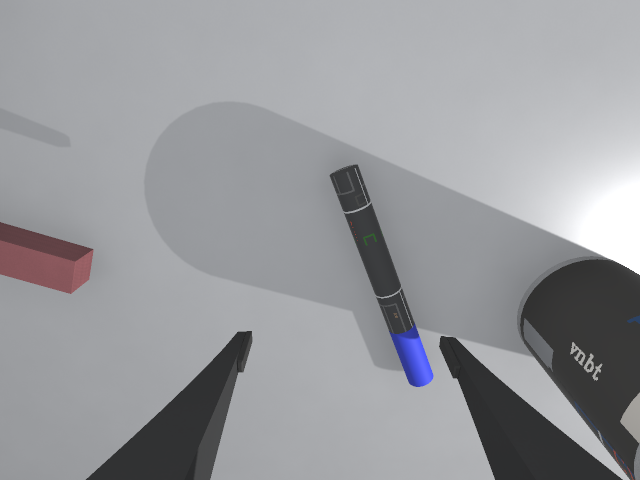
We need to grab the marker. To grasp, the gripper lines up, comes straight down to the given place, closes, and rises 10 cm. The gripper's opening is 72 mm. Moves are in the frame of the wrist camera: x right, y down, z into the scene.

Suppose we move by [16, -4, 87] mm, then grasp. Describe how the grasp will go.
It's held firmly, and lifts cleanly.

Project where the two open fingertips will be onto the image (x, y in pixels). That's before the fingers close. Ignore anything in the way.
[302, 296] and [424, 299]

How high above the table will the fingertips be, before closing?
6 mm

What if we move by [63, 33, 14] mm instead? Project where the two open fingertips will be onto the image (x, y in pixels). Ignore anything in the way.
[408, 407] and [580, 412]

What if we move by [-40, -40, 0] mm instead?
[148, 233] and [335, 238]

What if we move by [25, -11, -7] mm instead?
[318, 311] and [513, 316]

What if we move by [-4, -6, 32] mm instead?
[254, 307] and [410, 311]
